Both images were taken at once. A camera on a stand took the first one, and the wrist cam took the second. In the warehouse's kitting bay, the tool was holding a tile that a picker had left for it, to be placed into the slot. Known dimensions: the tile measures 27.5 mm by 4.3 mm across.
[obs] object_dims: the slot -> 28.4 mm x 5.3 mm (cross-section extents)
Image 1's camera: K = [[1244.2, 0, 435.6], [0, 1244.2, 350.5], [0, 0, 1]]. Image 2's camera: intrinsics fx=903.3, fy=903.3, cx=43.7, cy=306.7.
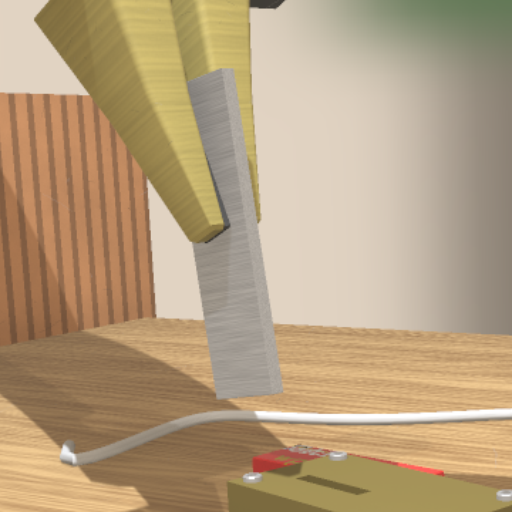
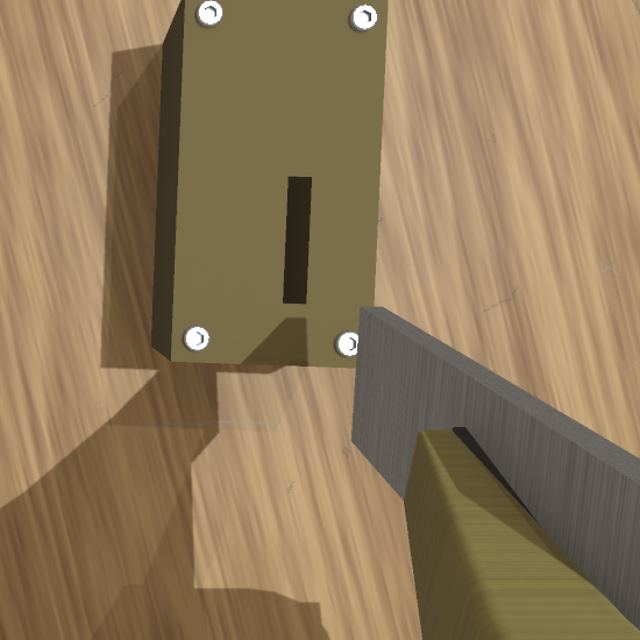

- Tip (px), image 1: (249, 396)
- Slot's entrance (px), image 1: (332, 484)
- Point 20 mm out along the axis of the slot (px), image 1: (329, 418)
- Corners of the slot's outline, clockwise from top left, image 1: (295, 478), (308, 474), (371, 491), (357, 495)
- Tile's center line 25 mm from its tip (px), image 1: (236, 314)
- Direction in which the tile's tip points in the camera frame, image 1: [0.15, 0.99, 0.04]
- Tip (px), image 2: (366, 374)
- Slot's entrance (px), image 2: (297, 240)
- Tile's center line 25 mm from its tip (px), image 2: (413, 414)
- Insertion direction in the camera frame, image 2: [0.02, -0.03, 1.00]
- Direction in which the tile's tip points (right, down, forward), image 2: [0.03, -0.20, 0.98]
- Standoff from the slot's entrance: 24.7 mm
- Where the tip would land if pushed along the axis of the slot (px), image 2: (329, 363)
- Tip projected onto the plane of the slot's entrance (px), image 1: (253, 475)
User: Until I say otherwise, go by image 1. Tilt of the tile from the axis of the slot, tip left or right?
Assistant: Right
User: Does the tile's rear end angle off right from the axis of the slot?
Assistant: No
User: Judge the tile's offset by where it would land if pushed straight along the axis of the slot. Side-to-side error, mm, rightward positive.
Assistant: -23.3 mm
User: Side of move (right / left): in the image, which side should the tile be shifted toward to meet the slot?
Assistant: Right
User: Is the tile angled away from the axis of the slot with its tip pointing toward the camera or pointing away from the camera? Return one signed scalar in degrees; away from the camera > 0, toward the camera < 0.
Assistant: -8
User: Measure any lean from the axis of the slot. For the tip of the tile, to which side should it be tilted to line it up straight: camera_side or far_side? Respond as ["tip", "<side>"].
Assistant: ["tip", "far_side"]
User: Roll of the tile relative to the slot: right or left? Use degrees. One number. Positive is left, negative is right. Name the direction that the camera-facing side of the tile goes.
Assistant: -2
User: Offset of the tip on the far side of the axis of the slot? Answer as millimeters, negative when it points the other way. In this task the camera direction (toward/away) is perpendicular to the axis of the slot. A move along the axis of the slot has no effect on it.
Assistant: 16.4
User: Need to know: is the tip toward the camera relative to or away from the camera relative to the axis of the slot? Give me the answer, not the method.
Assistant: Away
